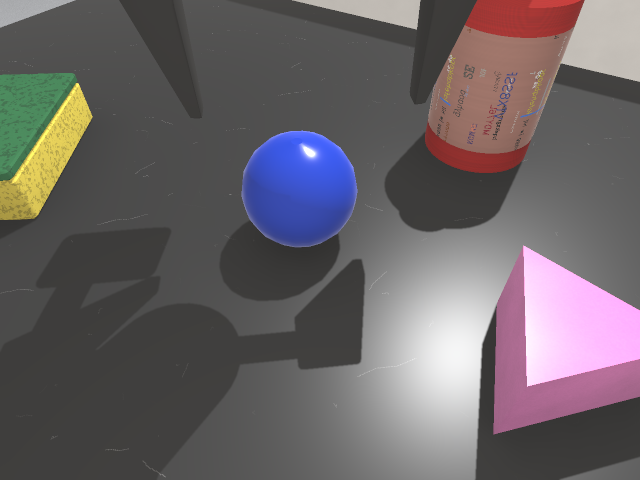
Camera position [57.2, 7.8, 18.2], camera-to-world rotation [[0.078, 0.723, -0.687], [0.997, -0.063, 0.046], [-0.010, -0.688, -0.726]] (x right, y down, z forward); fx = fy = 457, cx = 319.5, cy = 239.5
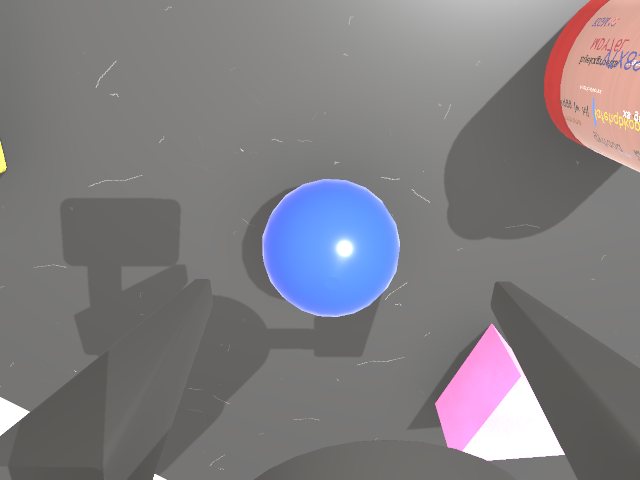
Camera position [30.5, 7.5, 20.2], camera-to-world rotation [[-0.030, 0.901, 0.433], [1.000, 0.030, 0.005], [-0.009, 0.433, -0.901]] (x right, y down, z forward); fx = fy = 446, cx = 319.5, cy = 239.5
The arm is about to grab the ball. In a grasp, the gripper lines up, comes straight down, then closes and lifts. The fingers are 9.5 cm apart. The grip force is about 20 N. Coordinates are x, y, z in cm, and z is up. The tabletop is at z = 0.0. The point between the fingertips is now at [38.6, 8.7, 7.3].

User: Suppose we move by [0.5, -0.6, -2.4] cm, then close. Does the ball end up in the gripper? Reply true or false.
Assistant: false
